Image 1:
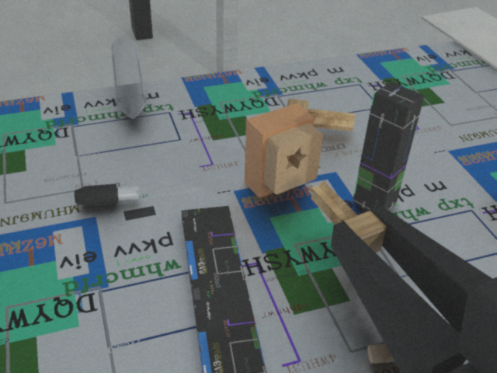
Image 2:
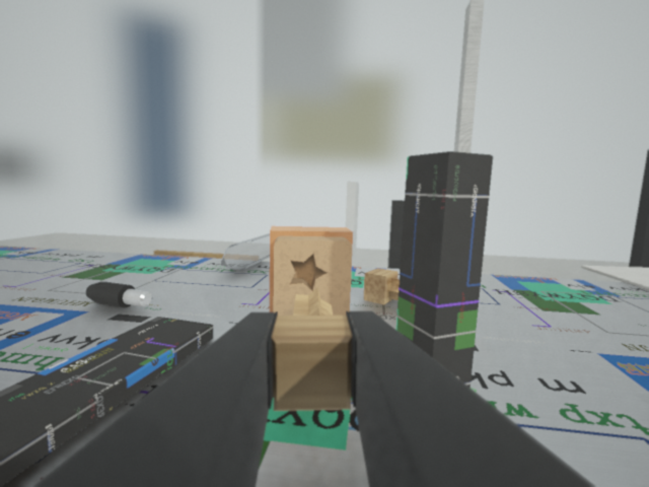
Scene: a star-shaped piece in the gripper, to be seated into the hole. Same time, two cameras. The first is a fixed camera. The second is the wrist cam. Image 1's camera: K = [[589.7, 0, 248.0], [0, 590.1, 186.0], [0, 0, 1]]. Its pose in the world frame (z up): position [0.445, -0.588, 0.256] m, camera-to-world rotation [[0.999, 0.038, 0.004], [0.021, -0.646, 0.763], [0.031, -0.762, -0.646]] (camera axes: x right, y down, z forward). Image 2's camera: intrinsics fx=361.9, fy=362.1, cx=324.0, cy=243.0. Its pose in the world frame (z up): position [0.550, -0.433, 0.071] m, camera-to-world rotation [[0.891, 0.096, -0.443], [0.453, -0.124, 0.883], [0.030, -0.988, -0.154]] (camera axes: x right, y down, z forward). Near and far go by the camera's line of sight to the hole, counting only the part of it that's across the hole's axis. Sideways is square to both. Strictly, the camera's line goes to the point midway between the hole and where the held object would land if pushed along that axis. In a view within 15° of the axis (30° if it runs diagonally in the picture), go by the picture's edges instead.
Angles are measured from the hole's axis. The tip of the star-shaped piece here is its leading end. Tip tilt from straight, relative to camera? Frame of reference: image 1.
3° away from the camera.
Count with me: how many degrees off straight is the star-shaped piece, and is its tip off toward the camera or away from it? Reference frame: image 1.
3 degrees, away from the camera.
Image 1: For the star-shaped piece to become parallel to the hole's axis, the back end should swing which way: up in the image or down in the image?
Up
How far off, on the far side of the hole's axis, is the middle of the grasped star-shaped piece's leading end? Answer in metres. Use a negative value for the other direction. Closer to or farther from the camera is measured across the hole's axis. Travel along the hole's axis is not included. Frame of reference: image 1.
0.0052
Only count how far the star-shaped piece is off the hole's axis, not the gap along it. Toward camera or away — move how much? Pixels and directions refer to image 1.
5.2 mm toward the camera.
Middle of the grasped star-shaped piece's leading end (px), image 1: (319, 190)
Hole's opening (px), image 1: (295, 159)
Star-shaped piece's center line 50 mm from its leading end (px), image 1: (370, 244)
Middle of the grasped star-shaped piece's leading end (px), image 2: (311, 305)
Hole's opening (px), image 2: (306, 272)
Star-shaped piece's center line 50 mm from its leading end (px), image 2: (312, 373)
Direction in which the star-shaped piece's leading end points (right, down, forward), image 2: [-0.04, -0.15, 0.99]
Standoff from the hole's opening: 0.0248 m
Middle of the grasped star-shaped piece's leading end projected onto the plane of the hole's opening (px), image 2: (308, 286)
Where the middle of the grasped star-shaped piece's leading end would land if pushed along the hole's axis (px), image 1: (295, 167)
